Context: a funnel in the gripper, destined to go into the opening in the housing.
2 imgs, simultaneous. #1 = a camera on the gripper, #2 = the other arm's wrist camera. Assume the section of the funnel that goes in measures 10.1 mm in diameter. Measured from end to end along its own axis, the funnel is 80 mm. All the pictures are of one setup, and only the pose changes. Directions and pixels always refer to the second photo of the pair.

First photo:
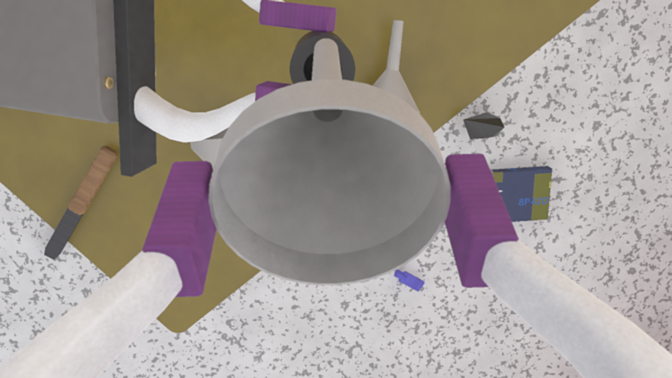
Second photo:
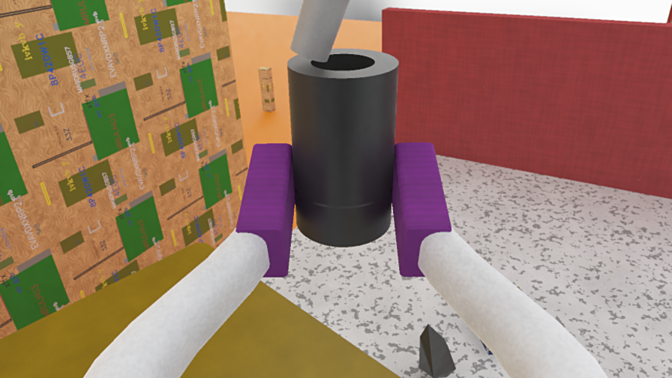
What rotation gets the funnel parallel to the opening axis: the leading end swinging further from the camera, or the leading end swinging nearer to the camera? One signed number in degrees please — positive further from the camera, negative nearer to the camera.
0.7
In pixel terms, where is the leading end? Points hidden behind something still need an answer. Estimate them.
(308, 53)
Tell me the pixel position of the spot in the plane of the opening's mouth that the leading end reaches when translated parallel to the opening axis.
(309, 61)
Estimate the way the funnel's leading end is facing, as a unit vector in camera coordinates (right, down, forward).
[-0.34, 0.83, 0.44]

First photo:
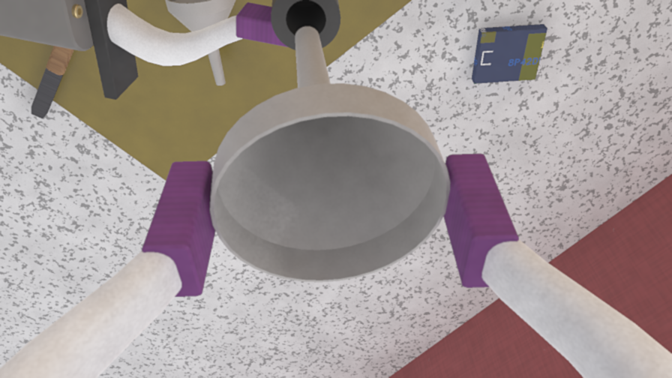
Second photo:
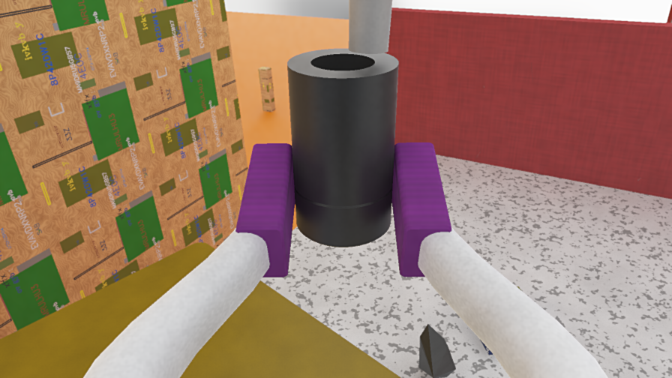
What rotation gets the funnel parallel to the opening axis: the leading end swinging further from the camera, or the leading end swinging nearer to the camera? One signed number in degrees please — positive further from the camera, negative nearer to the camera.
3.1
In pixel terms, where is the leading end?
(368, 50)
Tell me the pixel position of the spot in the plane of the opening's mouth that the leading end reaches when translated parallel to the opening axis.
(368, 60)
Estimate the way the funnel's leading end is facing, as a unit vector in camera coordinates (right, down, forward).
[-0.02, 0.90, 0.44]
